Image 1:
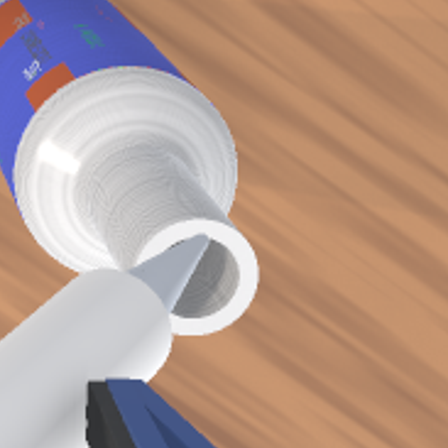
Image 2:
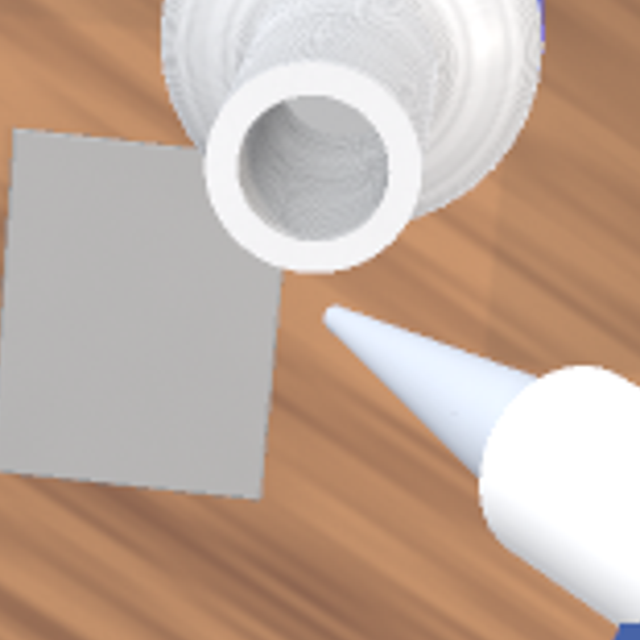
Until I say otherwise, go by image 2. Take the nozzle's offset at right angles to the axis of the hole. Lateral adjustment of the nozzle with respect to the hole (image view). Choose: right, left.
Left
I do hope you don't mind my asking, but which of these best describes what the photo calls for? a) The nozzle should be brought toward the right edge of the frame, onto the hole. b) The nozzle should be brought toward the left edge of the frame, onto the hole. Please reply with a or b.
b
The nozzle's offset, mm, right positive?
5 mm
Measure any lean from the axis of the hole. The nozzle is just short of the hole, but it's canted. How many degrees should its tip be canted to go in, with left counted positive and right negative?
-31°
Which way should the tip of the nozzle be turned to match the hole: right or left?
Right
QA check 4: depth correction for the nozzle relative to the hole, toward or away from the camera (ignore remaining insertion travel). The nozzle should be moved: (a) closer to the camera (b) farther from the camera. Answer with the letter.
a
